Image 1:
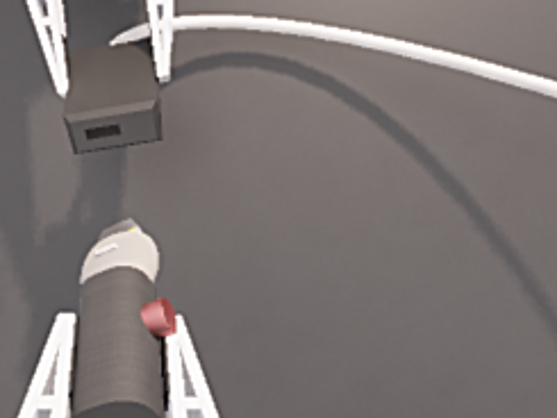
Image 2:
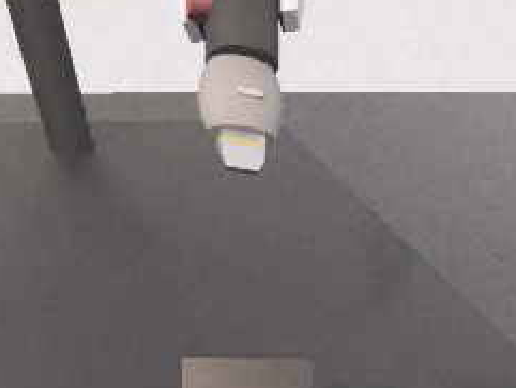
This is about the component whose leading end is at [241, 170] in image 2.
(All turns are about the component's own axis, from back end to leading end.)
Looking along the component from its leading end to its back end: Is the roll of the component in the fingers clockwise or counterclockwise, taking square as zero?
Clockwise
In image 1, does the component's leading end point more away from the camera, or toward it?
Away
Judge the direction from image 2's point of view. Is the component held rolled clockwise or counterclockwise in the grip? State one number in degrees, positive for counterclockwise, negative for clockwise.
-30.1
